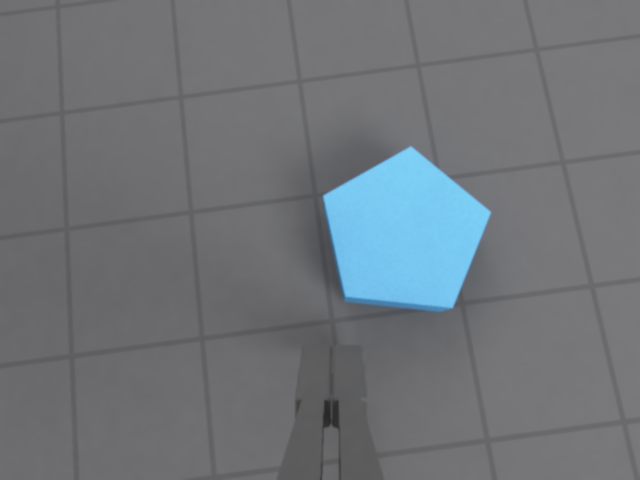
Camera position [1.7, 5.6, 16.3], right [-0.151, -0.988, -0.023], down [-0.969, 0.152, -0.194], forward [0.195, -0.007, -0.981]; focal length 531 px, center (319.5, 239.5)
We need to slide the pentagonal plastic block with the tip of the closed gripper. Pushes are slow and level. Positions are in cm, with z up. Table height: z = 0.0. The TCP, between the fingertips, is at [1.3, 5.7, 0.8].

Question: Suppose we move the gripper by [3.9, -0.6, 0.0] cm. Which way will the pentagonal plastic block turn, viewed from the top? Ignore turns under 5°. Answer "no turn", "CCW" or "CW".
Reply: CW

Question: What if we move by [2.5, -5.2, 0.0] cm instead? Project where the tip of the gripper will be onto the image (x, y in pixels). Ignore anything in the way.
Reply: [491, 242]

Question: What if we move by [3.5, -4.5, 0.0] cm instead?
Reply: [463, 214]

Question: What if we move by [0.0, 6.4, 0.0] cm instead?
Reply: [108, 391]

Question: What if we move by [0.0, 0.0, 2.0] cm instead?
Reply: [332, 359]

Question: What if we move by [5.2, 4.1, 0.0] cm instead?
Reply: [170, 203]
